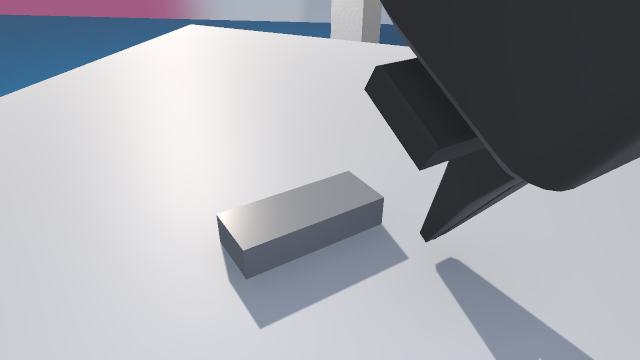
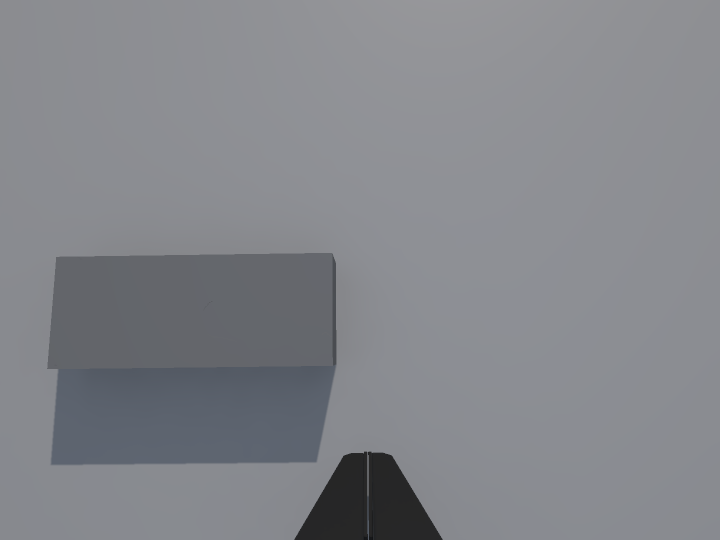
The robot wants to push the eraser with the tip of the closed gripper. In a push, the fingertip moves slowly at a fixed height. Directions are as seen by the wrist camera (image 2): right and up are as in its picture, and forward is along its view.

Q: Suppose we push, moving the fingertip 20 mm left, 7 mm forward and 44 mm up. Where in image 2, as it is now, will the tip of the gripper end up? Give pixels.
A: (280, 253)

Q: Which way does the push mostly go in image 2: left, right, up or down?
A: up

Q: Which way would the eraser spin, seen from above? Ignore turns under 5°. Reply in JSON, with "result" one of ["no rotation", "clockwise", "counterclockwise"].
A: {"result": "counterclockwise"}
